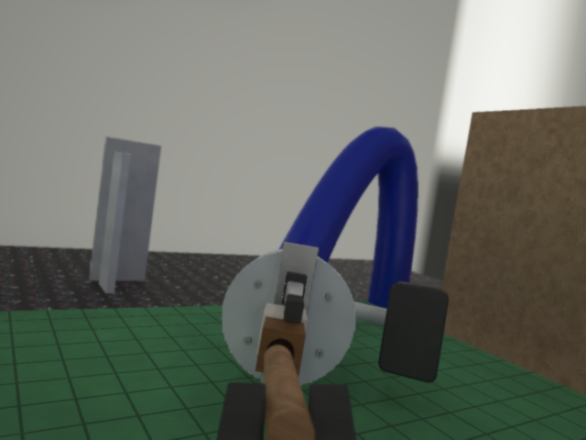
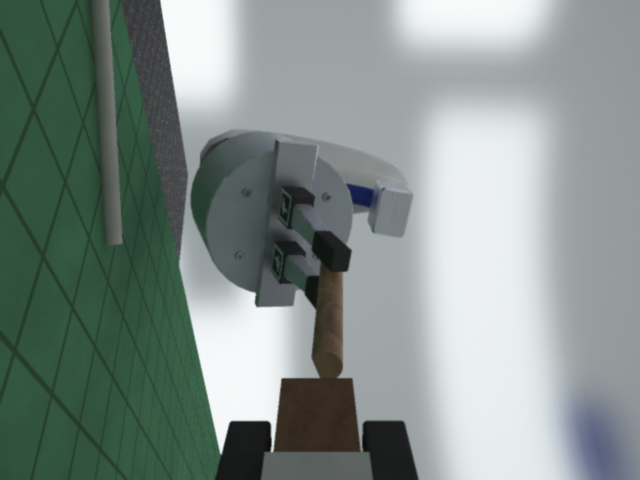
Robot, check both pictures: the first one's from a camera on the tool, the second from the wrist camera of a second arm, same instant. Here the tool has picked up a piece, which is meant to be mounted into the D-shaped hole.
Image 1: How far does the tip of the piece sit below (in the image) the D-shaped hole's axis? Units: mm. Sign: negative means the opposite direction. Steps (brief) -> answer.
Tip at (277, 359), D-shaped hole at (280, 352)
Gap along the axis ≈ 21.1 mm
Pushed straight in, it lands at (279, 346)
Its miss has a component of 6.6 px up in the image
Scale that way ≈ 2.42 px/mm
Offset = 6.6 / 2.42 = 2.7 mm
Answer: -2.7

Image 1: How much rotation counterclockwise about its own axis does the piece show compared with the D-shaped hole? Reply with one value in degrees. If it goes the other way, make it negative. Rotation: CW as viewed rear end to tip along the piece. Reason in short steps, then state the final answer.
Across its tip, its midline runs from (265, 352) to (290, 366)
Matched to the D-shaped hole, that would run from (263, 357) to (291, 361)
So it's rolled about 20° clockwise
Answer: -20

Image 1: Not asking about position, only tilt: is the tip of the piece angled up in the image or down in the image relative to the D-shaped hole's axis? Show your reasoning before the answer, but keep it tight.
Tip at (277, 359)
50 mm back along its center line: (284, 401)
If it were straight, that would be at (272, 408)
The difference has a component of 7.1 px up in the image
At about 3.81 px/mm, that's 7.1 / 3.81 = 1.9 mm
Its rear end leans asin(1.9 / 50) = 2° that way, so its tip points down in the image
Answer: down

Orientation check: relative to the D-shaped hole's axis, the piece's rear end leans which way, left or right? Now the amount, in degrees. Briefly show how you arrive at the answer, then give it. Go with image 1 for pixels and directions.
Tip at (277, 359)
50 mm back along its center line: (284, 401)
If it were straight, that would be at (272, 408)
The difference has a component of 11.9 px right
At about 3.74 px/mm, that's 11.9 / 3.74 = 3.2 mm
Its rear end leans asin(3.2 / 50) = 4° that way, so its tip points left
Answer: 4° right
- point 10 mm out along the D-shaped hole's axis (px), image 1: (279, 359)
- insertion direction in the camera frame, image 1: [0.00, 0.05, 1.00]
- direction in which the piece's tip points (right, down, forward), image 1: [-0.06, 0.08, 0.99]
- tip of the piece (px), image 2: (325, 366)
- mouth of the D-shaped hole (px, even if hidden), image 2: (316, 407)
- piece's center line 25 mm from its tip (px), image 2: (327, 323)
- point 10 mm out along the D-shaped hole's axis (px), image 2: (316, 385)
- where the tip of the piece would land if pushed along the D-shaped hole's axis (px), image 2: (326, 411)
